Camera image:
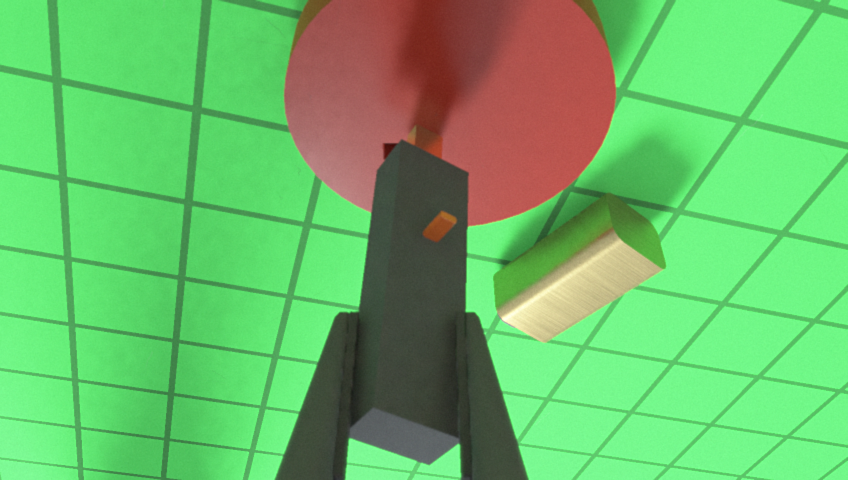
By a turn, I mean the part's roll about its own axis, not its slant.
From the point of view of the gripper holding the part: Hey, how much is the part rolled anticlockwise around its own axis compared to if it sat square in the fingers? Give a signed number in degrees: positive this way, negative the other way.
-32
